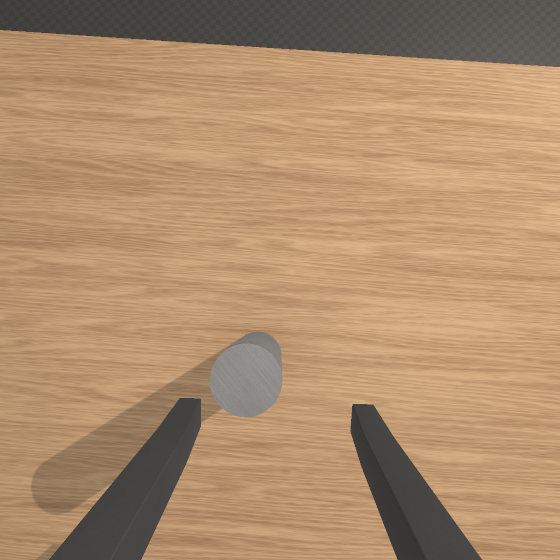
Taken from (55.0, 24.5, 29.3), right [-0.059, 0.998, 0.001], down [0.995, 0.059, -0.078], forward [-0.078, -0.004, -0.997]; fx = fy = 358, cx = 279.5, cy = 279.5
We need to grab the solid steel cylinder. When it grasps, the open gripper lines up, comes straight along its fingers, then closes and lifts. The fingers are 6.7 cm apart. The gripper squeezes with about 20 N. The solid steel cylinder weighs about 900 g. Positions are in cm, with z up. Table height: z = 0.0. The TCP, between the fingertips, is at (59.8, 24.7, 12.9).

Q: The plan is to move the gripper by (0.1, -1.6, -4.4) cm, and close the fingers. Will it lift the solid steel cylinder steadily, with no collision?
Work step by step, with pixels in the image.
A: Open fingertips: (189, 389) and (307, 393)
Their height above the table: 8.5 cm
Way in: clear.
The fingers overlap it by 1.5 cm from their tips.
Width at the pads: 3.7 cm
Once gripped, the pads press on it about 5° from head-on.
Weight: about 900 g
Center of mass: (252, 365)
The pads can hold that.
Answer: Yes.

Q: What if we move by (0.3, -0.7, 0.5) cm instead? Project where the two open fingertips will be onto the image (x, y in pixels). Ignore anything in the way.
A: (182, 423) and (338, 428)

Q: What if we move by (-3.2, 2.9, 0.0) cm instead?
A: (269, 344) and (417, 349)
